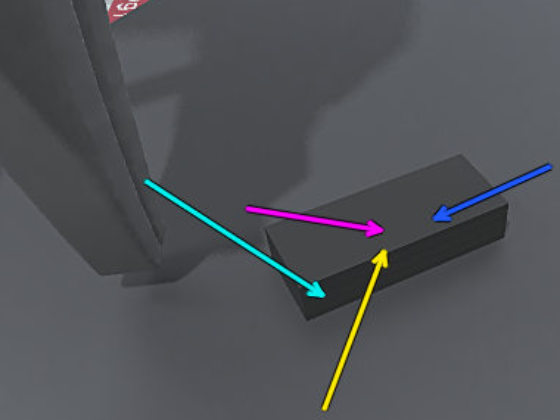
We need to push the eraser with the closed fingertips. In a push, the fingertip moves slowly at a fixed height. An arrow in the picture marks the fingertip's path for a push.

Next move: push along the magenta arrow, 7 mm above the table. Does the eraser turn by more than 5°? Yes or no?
Yes
